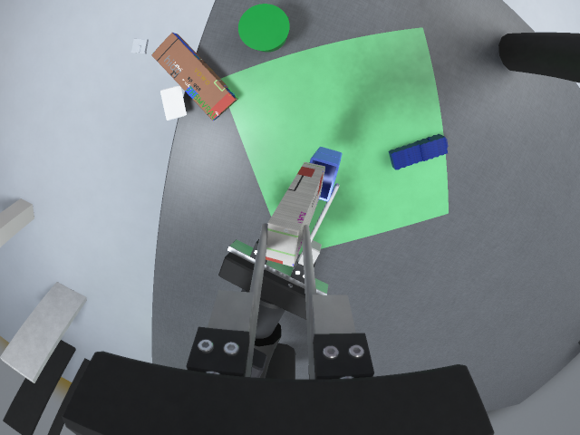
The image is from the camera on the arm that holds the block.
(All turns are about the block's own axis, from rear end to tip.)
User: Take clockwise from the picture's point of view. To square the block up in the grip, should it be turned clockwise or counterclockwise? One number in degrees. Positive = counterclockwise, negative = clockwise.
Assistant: 4
